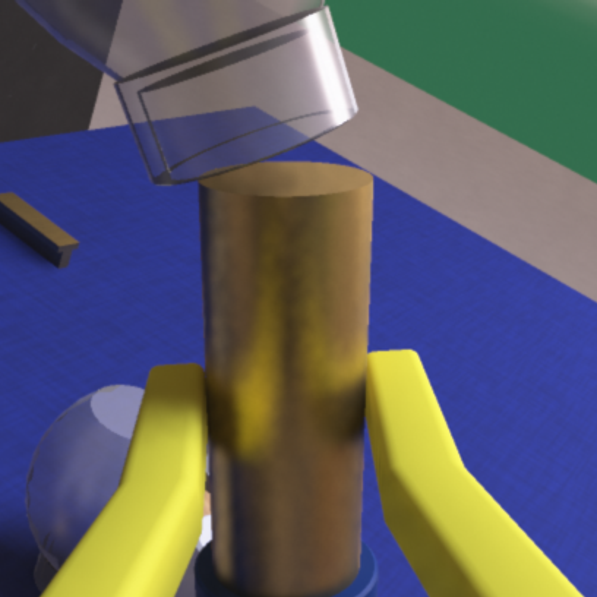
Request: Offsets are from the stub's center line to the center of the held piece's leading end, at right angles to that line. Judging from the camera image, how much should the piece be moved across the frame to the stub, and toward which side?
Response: 4.4 mm toward the right
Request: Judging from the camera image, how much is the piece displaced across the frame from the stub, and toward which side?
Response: 4.4 mm toward the left
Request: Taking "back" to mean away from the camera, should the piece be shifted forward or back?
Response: back
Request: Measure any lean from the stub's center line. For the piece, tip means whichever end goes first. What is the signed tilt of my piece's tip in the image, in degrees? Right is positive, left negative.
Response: 18°
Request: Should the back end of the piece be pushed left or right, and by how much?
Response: Right, 18°
